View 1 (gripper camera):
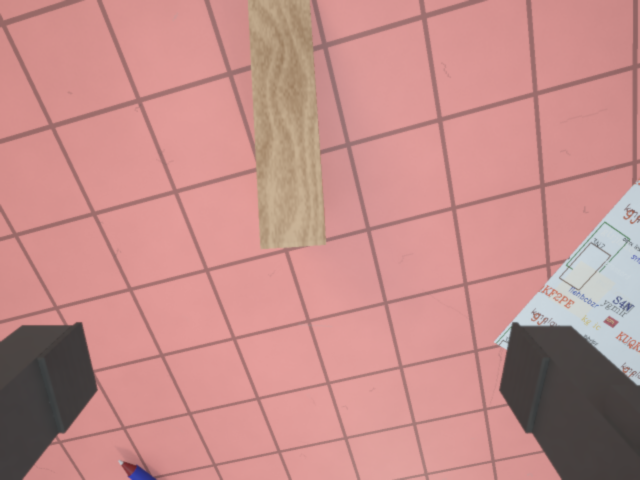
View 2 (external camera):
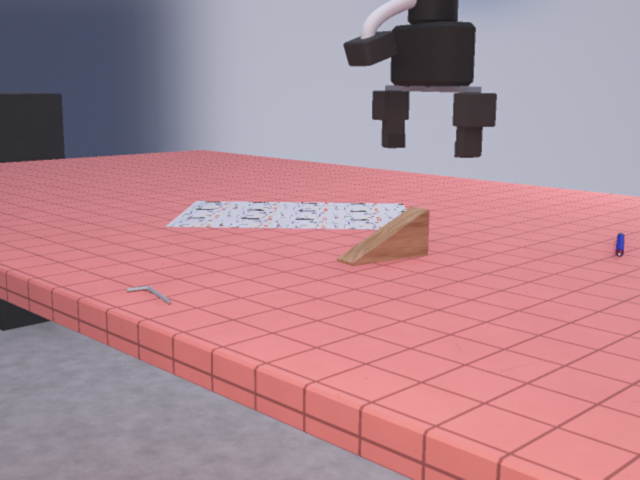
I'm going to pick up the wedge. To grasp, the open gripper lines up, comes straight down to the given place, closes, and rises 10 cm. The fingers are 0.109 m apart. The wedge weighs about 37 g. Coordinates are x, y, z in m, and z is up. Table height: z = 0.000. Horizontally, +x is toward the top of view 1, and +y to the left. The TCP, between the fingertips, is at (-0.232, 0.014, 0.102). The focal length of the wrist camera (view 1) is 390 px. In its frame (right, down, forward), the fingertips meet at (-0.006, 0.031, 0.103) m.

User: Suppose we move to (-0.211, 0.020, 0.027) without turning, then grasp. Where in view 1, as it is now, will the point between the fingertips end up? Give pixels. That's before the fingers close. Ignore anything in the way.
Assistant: (291, 206)

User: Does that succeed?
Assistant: Yes

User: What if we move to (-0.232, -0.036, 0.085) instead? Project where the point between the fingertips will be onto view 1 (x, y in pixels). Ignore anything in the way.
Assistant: (464, 322)

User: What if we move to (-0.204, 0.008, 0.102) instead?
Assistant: (320, 257)

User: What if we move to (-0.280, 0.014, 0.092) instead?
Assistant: (302, 460)

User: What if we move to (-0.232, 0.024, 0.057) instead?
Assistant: (276, 281)

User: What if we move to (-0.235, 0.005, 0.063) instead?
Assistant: (327, 295)

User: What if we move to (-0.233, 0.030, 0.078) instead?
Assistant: (250, 311)

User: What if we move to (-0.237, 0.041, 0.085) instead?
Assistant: (212, 334)

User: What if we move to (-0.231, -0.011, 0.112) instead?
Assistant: (399, 380)
